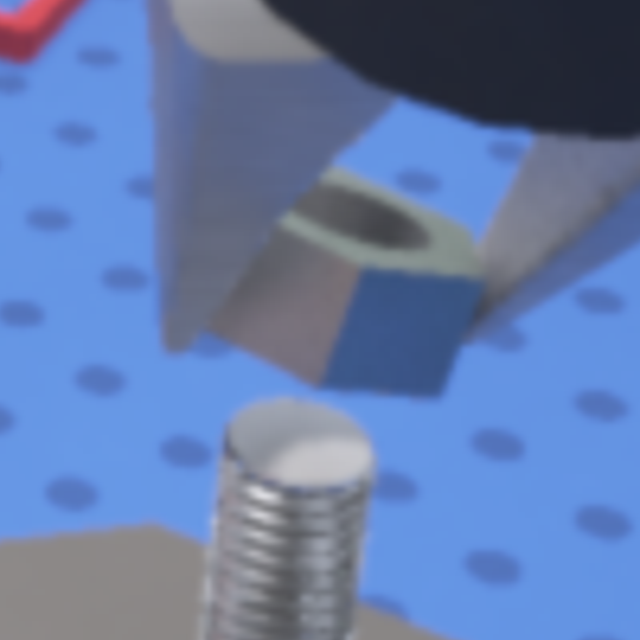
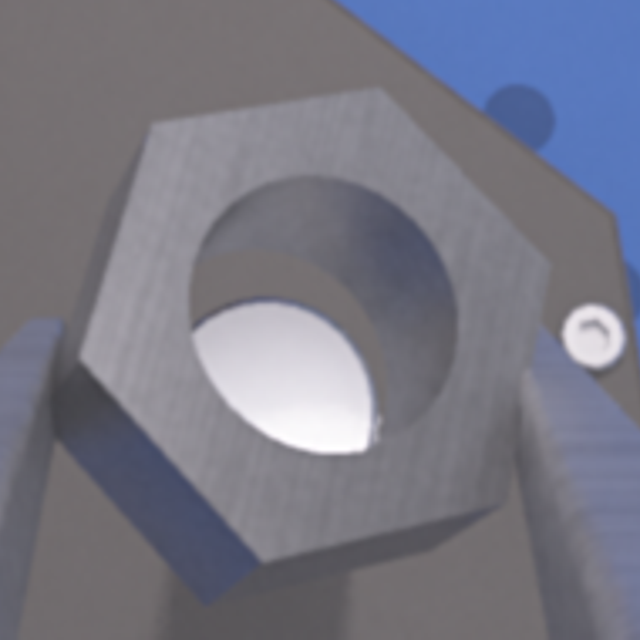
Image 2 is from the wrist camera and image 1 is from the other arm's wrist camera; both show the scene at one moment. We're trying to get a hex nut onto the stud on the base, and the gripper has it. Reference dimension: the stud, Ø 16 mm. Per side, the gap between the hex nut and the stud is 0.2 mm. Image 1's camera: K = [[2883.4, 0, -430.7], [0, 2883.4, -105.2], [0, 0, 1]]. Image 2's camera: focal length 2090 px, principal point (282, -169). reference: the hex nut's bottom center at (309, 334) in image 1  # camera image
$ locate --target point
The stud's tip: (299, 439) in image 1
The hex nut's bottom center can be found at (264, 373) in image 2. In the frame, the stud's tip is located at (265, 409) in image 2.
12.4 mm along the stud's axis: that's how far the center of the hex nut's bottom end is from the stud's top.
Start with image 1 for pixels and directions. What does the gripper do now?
Tilt the hex nut's top 12 degrees left and 13 degrees closer to the camera, pivoting on its bottom. Move the hex nut 0.7 mm closer to the camera. Then push it straight on.
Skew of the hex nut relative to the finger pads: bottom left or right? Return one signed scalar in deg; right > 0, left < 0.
-15
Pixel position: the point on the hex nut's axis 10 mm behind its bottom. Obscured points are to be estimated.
(340, 246)
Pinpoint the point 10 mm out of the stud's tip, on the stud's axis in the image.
(308, 358)
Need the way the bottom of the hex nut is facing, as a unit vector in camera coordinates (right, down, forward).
[-0.25, 0.93, 0.27]
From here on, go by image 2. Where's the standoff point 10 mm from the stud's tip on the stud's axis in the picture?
(264, 391)
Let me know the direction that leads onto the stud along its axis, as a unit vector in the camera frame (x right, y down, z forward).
[0.00, 0.38, 0.93]
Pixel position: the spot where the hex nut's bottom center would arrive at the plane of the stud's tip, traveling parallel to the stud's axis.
(266, 398)
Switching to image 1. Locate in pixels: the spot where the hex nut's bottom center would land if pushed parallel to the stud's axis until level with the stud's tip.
(297, 434)
